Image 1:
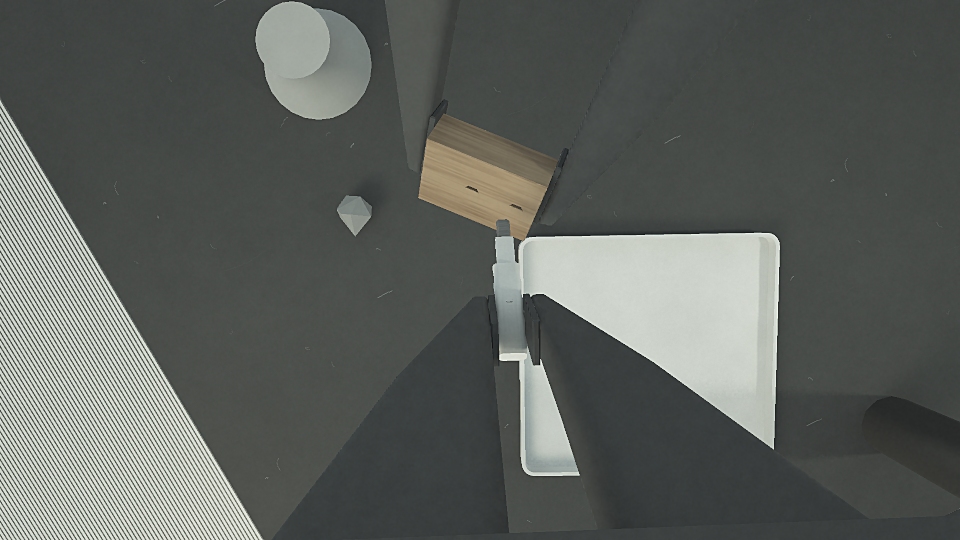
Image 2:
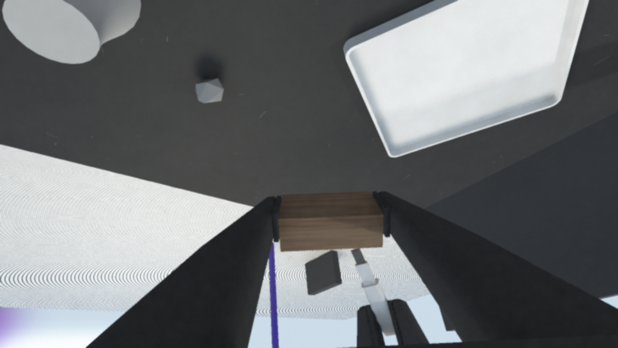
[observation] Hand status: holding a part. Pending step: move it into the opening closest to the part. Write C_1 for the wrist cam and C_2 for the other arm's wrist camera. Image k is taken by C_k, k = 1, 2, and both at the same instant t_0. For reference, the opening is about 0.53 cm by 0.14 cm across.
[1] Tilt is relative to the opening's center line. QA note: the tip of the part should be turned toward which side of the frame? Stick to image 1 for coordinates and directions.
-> Right
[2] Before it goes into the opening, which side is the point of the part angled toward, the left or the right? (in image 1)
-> It's angled toward the left.
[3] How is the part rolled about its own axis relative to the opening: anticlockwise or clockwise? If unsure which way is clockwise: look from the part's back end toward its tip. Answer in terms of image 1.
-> Anticlockwise
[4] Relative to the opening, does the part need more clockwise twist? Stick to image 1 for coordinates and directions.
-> Yes.
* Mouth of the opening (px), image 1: [516, 207]
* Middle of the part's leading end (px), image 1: [502, 220]
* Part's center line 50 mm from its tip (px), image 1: [512, 345]
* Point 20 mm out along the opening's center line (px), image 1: [499, 245]
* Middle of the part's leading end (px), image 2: [354, 249]
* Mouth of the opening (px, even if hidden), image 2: [360, 233]
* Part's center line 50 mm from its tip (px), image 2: [389, 326]
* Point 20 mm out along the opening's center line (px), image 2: [360, 269]
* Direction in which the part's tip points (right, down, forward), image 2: [-0.41, -0.88, -0.26]
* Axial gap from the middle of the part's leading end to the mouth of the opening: 0.9 cm
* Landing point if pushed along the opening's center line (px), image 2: [354, 233]
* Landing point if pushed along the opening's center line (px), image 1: [509, 204]
